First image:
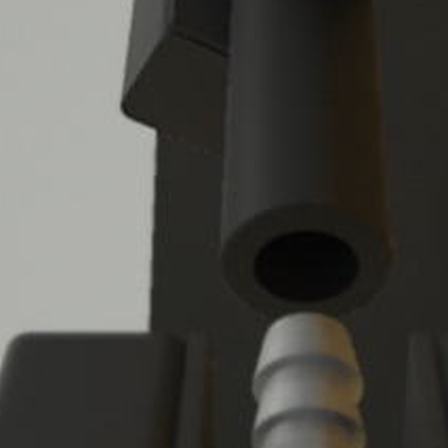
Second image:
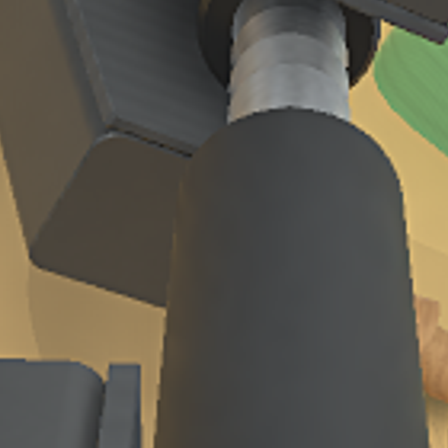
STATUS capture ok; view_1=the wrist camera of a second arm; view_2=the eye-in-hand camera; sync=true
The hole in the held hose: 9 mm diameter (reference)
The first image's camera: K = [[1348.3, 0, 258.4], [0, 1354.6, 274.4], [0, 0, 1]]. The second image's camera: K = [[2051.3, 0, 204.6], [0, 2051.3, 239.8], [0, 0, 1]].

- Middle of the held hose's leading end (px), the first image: (306, 267)
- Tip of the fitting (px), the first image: (307, 341)
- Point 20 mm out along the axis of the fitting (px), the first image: (304, 170)
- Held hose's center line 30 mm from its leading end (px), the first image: (302, 46)
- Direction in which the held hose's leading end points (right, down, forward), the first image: [-0.01, 0.73, -0.68]
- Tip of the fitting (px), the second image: (289, 151)
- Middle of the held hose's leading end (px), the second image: (289, 207)
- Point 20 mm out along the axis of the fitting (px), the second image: (290, 303)
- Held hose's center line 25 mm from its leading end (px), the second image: (290, 429)
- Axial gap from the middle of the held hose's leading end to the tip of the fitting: 8.1 mm
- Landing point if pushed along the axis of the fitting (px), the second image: (289, 151)
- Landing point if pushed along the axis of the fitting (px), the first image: (307, 341)
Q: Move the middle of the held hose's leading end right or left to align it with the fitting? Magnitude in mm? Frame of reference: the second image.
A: 0.0 mm
